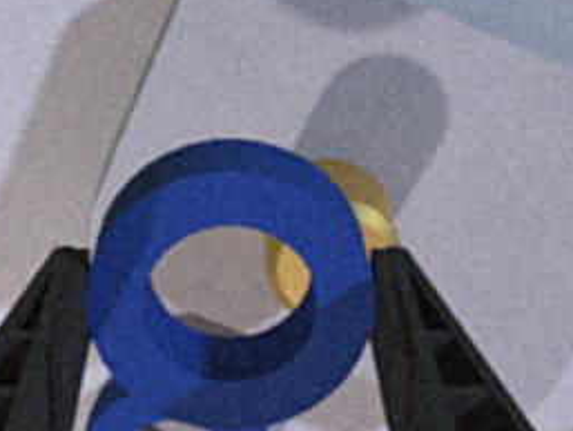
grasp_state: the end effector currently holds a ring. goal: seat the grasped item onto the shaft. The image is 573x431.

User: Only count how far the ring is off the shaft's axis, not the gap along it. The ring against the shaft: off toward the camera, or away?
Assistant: toward the camera
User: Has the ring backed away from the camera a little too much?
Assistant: No
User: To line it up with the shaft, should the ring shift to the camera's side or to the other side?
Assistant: the other side
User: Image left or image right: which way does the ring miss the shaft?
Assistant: Image left
